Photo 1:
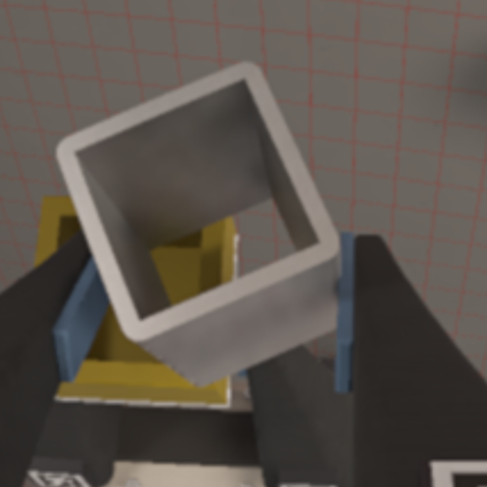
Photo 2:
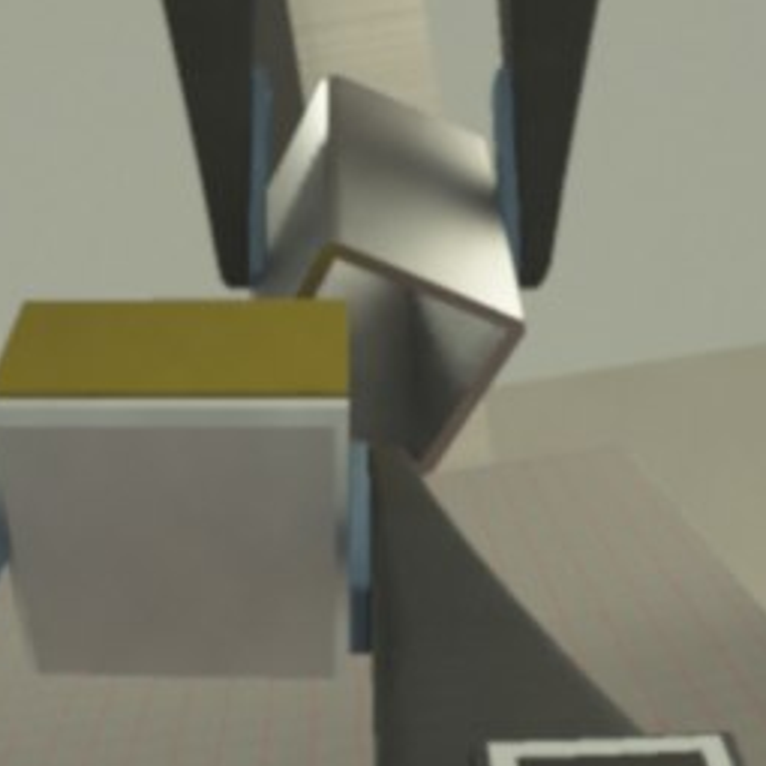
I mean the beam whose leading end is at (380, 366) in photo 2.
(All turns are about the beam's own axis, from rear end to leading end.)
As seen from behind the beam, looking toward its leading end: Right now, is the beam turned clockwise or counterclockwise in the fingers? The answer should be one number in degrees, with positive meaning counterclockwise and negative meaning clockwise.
25
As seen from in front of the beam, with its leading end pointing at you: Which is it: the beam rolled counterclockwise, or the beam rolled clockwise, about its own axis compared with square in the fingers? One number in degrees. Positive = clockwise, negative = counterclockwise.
25
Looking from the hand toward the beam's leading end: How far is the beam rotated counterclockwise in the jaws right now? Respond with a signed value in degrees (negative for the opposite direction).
25
